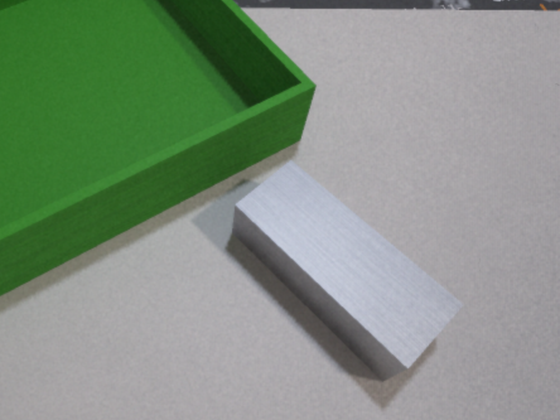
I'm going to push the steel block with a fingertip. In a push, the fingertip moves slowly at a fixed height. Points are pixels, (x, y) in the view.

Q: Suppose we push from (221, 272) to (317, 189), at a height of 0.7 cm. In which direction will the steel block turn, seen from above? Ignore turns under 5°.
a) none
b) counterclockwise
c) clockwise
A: c
